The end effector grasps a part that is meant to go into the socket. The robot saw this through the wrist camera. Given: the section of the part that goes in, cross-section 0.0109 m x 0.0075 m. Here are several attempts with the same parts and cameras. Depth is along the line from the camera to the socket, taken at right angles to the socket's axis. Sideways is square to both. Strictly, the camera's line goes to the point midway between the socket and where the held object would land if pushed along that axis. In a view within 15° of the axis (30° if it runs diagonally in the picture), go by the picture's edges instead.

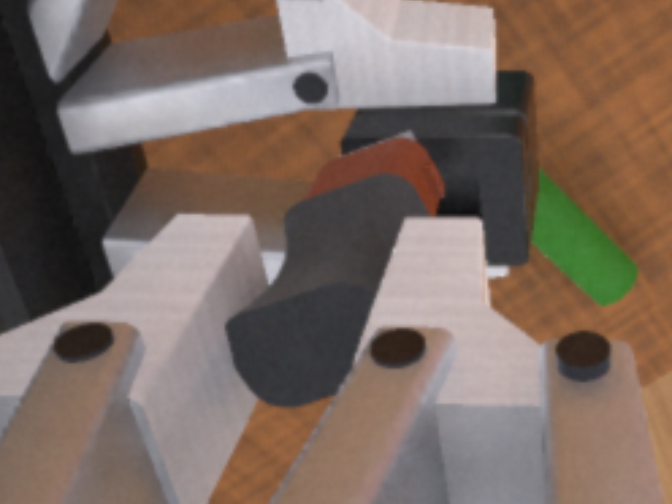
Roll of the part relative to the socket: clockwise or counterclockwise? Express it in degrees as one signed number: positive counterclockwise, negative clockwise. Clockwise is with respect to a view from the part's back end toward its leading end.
20

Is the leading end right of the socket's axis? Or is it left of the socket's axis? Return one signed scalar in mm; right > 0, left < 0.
-8

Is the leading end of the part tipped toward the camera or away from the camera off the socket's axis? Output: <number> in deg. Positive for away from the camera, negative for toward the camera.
3

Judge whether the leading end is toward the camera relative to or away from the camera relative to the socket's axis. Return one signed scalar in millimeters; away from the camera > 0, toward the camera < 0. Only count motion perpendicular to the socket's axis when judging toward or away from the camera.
-3

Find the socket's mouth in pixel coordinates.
(437, 204)

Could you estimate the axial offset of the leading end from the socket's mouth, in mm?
0 mm

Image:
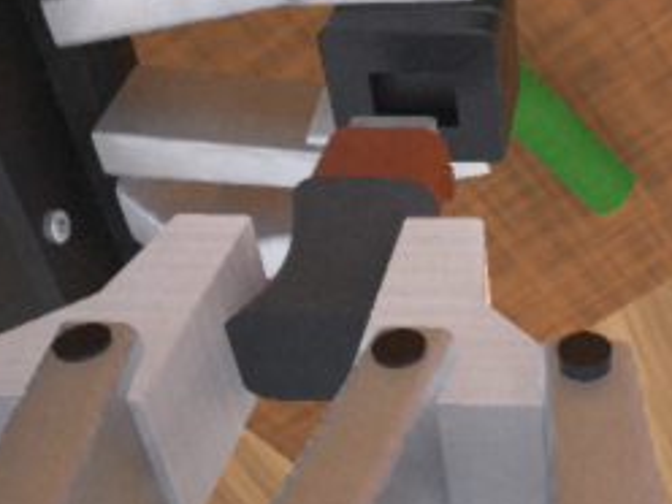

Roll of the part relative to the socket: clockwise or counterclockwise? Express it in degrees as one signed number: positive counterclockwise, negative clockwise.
0

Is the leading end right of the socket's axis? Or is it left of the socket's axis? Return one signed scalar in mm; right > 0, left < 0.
0

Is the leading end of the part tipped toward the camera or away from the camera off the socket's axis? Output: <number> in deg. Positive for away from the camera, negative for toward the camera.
0

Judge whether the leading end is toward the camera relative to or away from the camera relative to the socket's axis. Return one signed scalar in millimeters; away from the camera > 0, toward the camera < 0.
0

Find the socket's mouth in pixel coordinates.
(414, 100)

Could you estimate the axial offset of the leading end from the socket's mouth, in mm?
11 mm

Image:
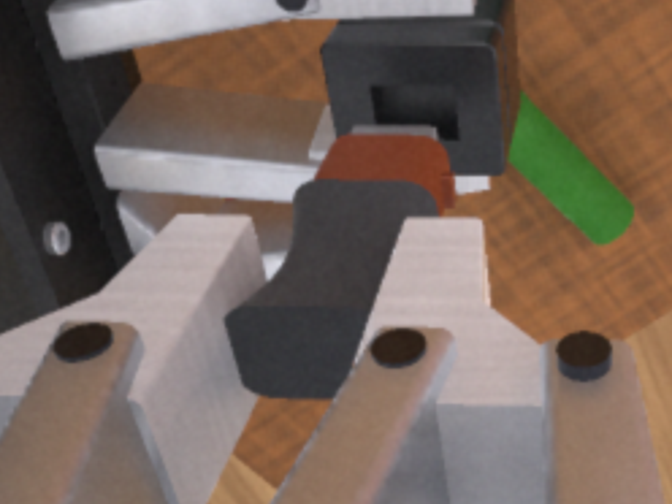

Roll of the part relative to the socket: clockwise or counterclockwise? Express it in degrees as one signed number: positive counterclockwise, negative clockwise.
0

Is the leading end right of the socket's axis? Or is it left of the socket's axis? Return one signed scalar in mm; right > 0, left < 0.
0

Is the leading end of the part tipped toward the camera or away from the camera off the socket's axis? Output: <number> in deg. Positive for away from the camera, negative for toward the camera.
0

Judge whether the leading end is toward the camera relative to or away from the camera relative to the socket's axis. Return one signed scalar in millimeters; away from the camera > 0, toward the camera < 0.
0

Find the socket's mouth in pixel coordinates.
(415, 113)

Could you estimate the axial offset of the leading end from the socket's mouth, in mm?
11 mm

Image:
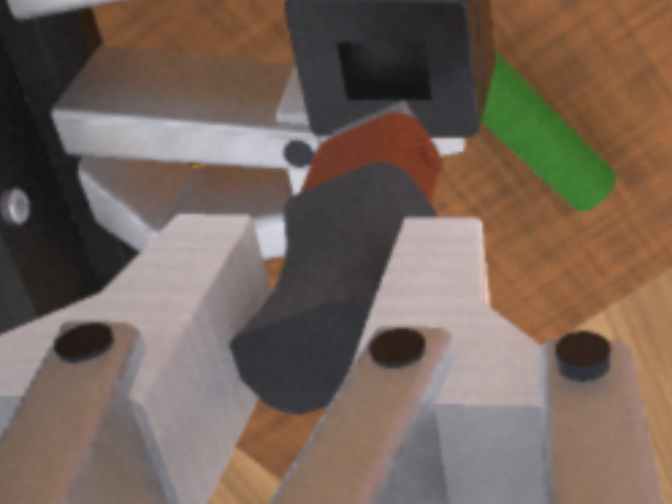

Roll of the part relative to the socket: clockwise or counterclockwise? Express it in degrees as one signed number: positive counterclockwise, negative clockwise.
24

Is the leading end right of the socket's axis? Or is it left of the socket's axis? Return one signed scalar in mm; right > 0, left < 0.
3

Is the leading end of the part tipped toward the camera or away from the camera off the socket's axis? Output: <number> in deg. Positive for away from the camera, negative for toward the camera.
-1

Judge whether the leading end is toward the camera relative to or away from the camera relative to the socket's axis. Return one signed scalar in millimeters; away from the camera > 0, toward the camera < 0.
3

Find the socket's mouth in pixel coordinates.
(385, 71)

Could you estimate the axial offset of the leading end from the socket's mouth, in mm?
10 mm

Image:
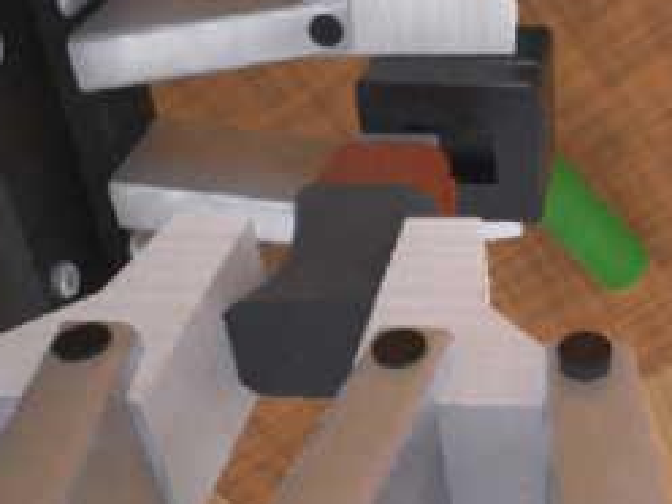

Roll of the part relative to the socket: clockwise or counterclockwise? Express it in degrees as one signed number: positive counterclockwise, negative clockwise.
1

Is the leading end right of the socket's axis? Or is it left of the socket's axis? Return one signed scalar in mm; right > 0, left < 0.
-6

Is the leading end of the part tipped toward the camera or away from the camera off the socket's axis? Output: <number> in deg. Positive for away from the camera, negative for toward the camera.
0

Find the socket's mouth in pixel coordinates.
(451, 155)

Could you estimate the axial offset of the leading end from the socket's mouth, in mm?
1 mm

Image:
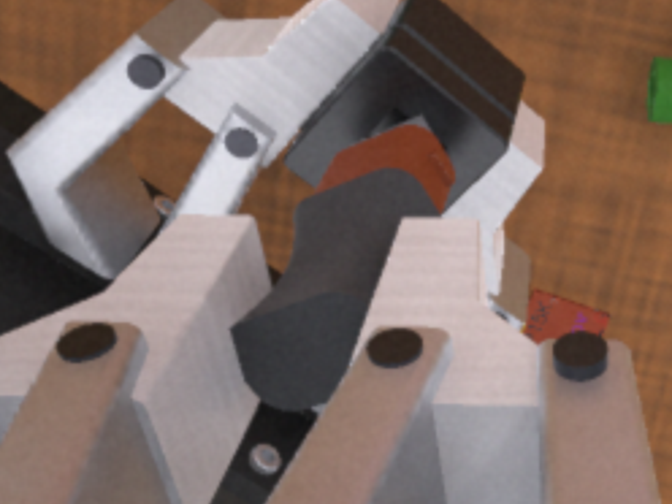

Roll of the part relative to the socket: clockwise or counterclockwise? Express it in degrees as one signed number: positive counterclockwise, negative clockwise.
-22

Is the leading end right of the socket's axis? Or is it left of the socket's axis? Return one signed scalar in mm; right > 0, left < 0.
1

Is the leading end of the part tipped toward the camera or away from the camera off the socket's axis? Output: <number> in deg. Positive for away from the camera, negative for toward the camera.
0

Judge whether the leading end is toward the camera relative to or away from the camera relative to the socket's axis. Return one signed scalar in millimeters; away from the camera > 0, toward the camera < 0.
-1

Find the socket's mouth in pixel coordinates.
(394, 155)

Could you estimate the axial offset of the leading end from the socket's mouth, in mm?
0 mm

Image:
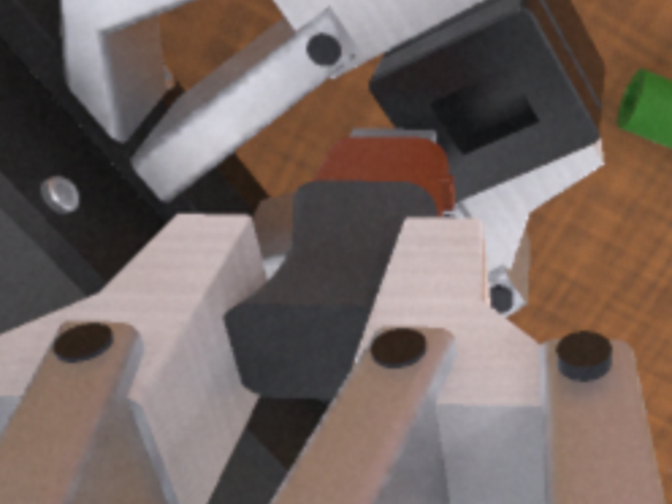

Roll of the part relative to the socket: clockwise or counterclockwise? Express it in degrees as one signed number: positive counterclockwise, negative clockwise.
-26

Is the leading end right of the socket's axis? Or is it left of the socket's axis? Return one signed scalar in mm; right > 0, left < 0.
-9

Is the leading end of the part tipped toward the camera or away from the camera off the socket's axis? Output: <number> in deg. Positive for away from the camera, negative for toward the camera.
1

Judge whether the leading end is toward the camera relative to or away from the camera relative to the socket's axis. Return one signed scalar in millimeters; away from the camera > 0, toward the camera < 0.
10

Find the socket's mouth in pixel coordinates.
(484, 112)

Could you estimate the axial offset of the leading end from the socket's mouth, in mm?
2 mm

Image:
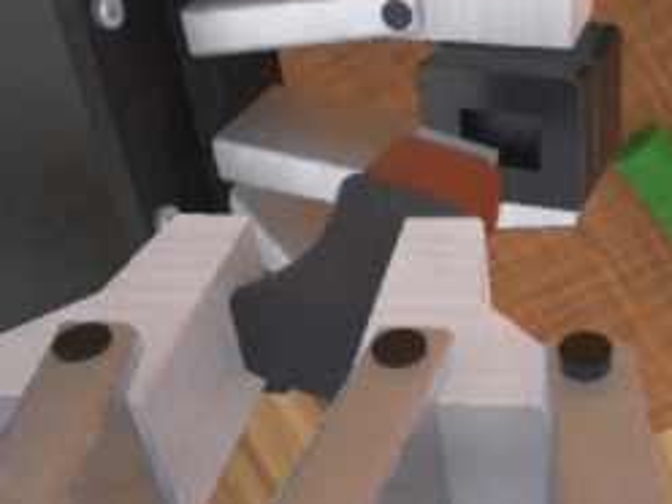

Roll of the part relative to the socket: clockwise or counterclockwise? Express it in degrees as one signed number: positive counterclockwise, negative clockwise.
-12

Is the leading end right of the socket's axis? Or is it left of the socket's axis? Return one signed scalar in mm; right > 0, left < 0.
-3

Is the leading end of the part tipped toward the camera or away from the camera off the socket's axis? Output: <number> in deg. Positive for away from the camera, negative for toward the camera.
1

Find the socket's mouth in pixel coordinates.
(500, 140)

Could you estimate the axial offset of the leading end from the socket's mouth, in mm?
11 mm
